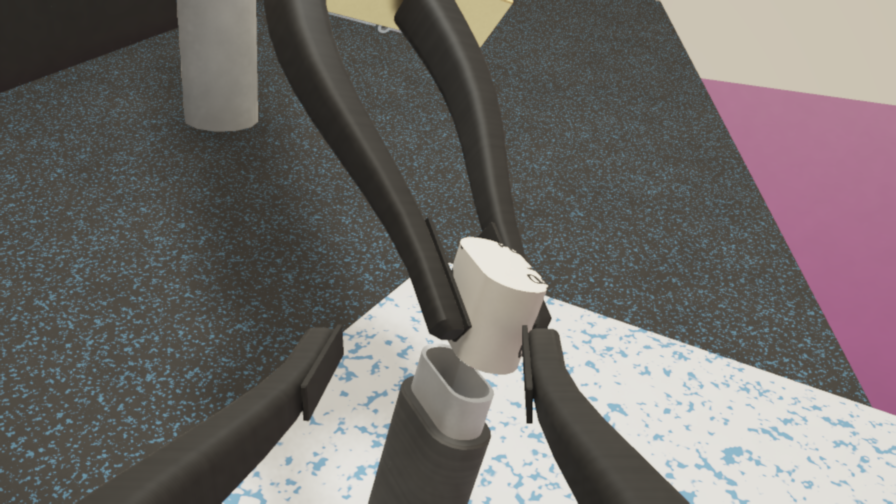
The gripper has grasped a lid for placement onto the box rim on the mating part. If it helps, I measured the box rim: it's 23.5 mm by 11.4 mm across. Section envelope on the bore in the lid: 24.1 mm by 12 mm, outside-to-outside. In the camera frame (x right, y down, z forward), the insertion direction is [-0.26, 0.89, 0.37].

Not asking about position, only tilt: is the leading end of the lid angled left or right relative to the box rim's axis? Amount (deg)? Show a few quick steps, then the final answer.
Leading end at (474, 342)
20 mm back along its center line: (502, 263)
If it were straight, that would be at (499, 265)
The difference has a component of 2.4 px right
At about 4.59 px/mm, that's 2.4 / 4.59 = 0.5 mm
Its back end leans asin(0.5 / 20) = 1° that way, so its leading end points left
Final answer: 1° left
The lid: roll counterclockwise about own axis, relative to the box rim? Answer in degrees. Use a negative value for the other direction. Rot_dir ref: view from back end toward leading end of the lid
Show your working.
Across its leading end, its midline runs from (445, 339) to (503, 345)
Matched to the box rim, that would run from (447, 342) to (501, 342)
So it's rolled about 10° clockwise
Final answer: -10
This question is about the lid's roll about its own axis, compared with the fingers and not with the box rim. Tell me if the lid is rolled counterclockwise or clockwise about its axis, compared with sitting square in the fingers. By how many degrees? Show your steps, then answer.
Across its leading end, its midline runs from (445, 339) to (503, 345)
Square in the fingers, that would run from (448, 343) to (499, 341)
So it's rolled about 14° clockwise
Final answer: 14° clockwise
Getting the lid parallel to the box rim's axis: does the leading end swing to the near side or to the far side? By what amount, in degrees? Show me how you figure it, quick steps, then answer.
If it were straight, the lid would be seen about 61° from end-on
It's seen about 65° from end-on
Its back end leans 65 - 61 = 4° to the far side, so its leading end points to the near side
Final answer: 4° to the far side
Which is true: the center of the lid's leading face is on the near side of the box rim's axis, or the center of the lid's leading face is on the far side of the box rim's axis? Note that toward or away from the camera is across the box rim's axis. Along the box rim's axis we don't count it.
near side
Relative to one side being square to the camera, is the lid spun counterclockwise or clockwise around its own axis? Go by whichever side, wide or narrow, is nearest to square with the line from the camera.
counterclockwise
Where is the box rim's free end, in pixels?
(457, 371)
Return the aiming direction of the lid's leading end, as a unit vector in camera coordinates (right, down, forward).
[-0.29, 0.90, 0.31]
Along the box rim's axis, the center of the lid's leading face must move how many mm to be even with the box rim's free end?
9.5 mm
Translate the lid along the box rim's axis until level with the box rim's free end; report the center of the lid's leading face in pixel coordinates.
(463, 376)
